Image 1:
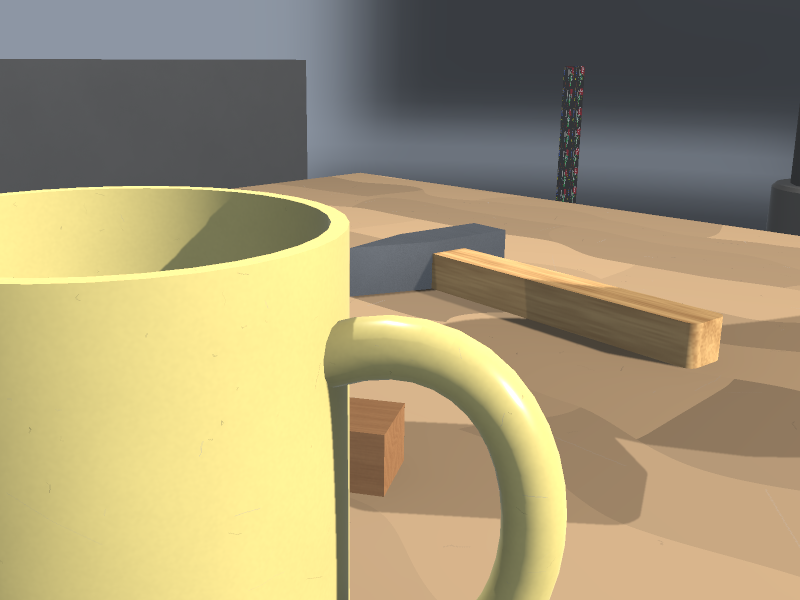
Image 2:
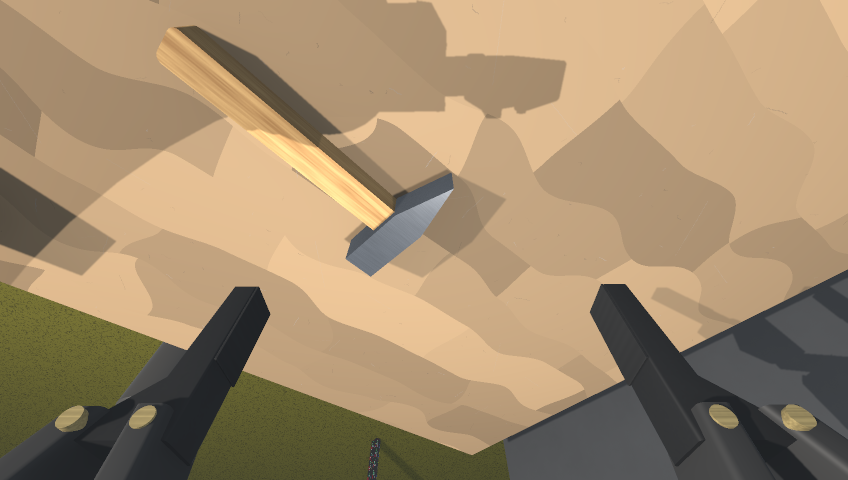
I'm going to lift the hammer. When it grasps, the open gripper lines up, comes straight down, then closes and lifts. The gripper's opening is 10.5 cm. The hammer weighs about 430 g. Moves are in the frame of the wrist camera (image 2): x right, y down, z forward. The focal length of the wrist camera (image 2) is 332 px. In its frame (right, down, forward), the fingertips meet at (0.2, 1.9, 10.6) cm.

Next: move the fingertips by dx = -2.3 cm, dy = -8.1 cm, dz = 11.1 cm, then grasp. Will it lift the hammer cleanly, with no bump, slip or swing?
No

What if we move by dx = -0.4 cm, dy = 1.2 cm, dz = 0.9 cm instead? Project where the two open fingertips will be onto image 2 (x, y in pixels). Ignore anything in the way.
(265, 330) and (570, 328)

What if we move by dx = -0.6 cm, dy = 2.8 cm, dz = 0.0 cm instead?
(245, 387) and (574, 386)

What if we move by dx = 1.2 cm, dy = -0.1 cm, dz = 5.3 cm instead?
(342, 278) and (562, 276)

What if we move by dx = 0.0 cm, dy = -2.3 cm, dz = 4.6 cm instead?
(313, 231) and (542, 229)
